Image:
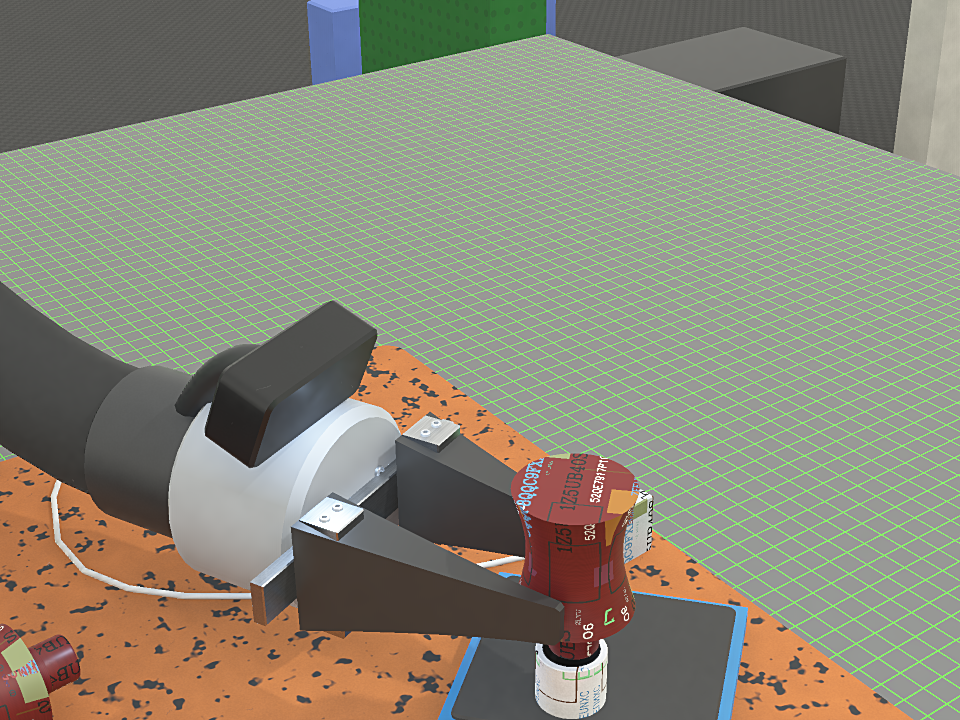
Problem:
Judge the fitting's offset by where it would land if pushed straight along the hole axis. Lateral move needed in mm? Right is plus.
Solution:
-0.7 mm
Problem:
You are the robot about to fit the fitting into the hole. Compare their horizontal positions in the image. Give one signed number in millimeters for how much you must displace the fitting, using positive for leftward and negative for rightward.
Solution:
+0.7 mm
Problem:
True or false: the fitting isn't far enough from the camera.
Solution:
True
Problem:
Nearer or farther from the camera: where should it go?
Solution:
farther
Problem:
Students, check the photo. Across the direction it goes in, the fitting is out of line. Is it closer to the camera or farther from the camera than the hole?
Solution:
Closer
